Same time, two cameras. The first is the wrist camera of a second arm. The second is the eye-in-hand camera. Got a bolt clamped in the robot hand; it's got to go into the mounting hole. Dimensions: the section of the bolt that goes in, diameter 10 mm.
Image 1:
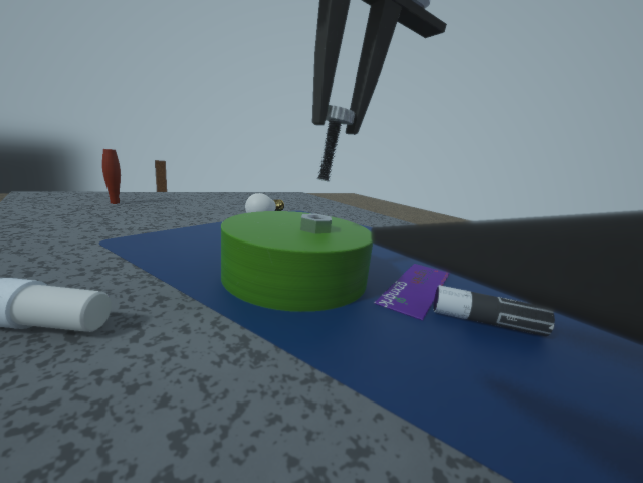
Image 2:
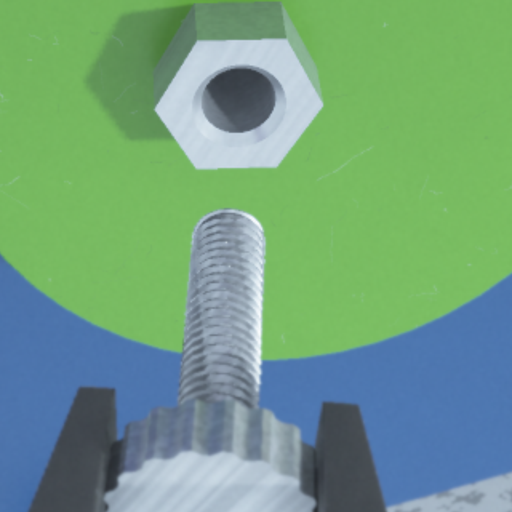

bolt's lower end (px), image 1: [323, 180]
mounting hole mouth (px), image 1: [316, 217]
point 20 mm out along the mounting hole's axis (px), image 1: [319, 190]
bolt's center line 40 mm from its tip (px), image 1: [335, 122]
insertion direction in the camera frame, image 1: [-0.10, 0.95, 0.28]
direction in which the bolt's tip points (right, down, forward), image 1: [-0.20, 0.94, 0.26]
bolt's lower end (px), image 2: [229, 235]
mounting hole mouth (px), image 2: [239, 107]
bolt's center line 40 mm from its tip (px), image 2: [214, 462]
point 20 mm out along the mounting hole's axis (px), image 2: [248, 195]
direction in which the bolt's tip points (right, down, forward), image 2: [0.06, -0.80, 0.60]
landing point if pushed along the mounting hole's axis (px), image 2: [218, 113]
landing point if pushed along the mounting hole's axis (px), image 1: [319, 216]

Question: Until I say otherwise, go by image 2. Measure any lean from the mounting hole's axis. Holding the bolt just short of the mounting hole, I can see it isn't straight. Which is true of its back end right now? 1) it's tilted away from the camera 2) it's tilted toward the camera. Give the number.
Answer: 2

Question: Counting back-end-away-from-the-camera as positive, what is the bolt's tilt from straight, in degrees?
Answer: -3 degrees

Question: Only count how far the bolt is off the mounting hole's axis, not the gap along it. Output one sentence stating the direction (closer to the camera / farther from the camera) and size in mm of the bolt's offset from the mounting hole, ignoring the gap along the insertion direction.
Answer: The bolt is 0.7 mm farther from the camera.

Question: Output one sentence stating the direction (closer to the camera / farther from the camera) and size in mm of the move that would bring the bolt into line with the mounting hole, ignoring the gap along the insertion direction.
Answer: Move it 0.7 mm closer to the camera.

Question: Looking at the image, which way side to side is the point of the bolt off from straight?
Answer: Right

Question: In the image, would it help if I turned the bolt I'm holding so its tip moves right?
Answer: No
